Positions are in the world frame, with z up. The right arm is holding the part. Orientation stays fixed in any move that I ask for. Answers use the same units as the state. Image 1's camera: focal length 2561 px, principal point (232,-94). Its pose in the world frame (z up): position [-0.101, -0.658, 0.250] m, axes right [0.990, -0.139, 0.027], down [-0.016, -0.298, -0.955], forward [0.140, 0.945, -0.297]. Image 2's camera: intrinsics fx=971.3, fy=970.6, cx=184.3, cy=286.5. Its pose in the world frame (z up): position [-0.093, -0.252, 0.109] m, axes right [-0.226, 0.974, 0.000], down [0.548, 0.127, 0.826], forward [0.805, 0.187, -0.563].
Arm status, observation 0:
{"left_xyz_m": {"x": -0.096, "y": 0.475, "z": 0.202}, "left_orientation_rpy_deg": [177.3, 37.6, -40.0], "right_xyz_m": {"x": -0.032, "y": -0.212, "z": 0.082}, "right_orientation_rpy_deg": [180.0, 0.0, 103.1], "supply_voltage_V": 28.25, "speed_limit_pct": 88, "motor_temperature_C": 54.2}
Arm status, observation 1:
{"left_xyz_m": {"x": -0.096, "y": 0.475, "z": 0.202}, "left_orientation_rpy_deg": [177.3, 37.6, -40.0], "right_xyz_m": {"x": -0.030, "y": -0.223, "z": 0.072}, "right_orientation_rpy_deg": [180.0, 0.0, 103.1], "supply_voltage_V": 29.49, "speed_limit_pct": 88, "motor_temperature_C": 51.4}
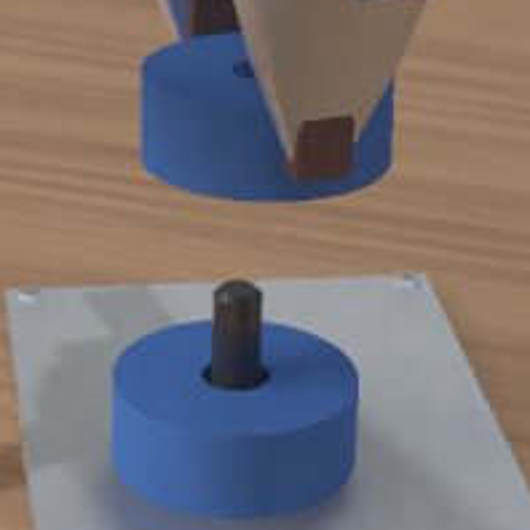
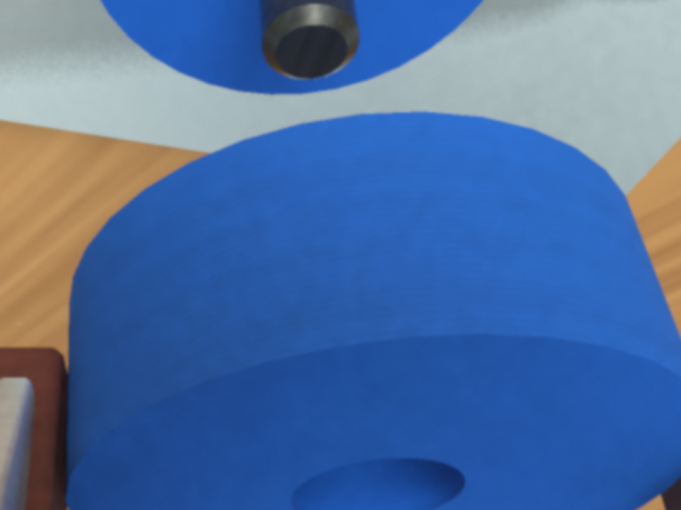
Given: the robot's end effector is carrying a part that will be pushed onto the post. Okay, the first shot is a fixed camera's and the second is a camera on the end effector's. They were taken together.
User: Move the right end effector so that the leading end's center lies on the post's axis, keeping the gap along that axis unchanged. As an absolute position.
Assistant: {"x": -0.035, "y": -0.226, "z": 0.072}
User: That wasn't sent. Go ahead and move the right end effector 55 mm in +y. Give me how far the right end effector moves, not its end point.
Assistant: {"x": 0.000, "y": 0.055, "z": 0.000}
